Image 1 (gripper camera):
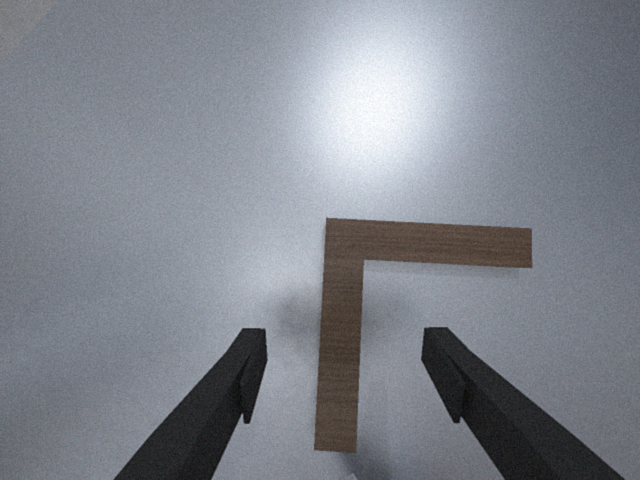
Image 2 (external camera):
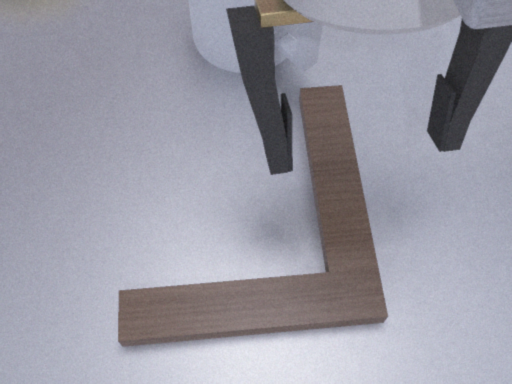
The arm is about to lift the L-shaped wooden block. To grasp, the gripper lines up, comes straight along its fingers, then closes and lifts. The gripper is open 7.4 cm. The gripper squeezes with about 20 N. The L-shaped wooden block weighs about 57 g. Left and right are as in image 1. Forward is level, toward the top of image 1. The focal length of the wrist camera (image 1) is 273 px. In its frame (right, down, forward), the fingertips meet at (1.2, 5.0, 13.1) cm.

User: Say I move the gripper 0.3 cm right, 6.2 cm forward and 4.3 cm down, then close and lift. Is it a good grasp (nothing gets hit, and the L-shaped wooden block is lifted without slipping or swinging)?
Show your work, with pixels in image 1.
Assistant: Open fingertips: (286, 228) and (399, 227)
Their height above the table: 2.7 cm
Way in: clear.
Between the pads: nothing. They close 1.2 cm short of it.
Answer: No.
